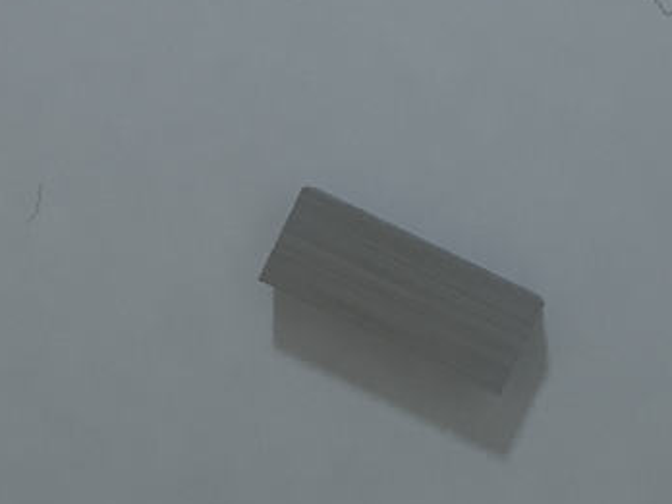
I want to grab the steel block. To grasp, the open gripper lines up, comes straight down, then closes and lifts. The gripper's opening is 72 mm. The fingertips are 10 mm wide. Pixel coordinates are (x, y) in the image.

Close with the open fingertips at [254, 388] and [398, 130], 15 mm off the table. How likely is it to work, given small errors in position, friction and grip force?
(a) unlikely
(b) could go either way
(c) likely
b
